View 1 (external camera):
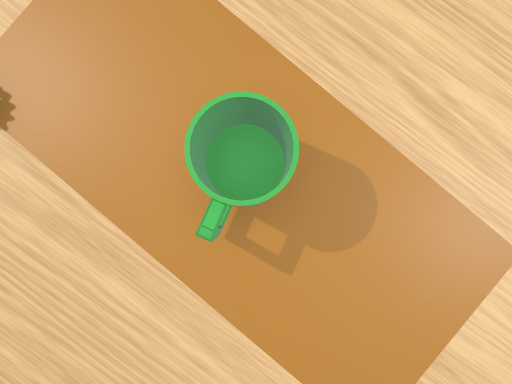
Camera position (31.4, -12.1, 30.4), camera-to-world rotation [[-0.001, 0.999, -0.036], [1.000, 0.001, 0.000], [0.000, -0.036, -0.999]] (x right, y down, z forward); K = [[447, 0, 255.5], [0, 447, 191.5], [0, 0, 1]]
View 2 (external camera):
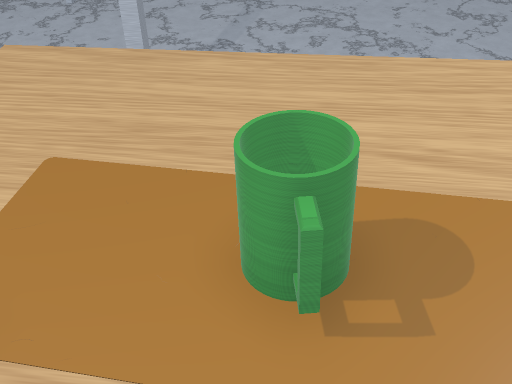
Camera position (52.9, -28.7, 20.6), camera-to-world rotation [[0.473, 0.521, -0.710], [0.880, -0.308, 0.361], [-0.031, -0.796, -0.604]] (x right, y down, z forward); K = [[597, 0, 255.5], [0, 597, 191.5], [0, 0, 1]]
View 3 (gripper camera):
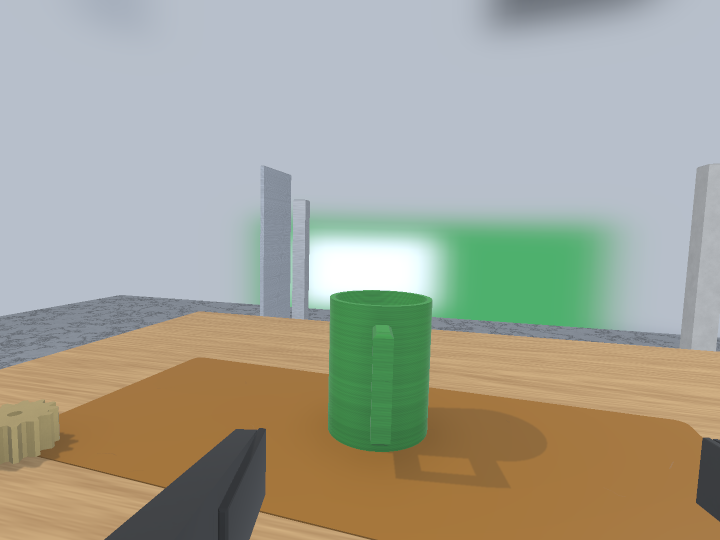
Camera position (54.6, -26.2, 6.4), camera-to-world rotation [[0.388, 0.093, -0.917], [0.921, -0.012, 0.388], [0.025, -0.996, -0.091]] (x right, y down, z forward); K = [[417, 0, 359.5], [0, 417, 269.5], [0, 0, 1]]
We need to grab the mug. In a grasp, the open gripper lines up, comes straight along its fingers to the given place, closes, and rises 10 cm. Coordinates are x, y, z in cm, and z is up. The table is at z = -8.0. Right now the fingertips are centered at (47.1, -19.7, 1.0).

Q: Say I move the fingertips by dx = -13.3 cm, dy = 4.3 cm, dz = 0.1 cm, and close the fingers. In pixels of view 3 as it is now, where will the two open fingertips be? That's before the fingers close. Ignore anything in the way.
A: (299, 324) and (479, 328)

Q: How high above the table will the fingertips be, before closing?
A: 9.1 cm

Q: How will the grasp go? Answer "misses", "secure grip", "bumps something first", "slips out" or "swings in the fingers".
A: misses

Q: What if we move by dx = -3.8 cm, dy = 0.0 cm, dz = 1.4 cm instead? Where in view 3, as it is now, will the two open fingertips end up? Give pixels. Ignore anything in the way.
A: (244, 357) and (567, 365)

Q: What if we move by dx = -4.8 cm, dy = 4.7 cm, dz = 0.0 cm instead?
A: (366, 373) and (630, 379)
